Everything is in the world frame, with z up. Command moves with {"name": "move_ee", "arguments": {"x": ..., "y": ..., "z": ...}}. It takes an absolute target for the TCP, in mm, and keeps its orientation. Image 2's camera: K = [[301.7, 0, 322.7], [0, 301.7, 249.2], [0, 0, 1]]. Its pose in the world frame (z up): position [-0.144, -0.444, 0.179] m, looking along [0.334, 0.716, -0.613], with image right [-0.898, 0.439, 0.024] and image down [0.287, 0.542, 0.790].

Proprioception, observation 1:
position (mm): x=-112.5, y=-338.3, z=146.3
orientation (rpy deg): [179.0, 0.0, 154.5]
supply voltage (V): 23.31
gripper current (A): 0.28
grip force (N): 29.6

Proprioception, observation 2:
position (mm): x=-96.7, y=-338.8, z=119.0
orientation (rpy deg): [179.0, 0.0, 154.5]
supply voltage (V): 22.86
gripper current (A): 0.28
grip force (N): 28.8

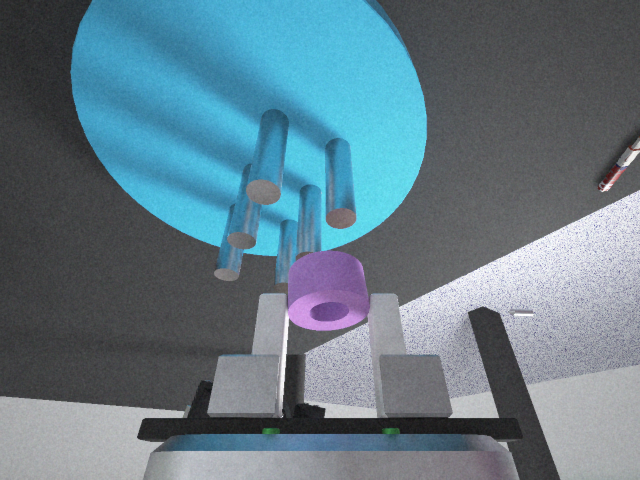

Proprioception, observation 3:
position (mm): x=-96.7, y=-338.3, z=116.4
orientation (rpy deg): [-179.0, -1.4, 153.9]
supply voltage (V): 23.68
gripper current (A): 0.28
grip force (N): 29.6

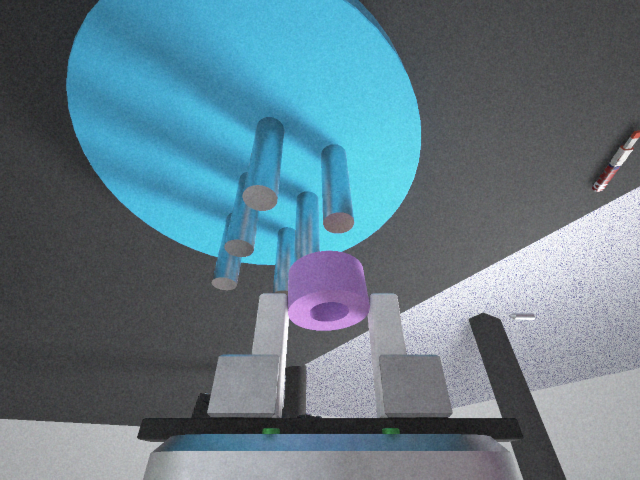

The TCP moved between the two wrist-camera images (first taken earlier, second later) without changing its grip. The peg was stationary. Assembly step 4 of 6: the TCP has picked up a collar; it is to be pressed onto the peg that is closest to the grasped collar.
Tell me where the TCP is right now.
x=-96.7, y=-338.3, z=116.4

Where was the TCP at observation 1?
x=-112.5, y=-338.3, z=146.3
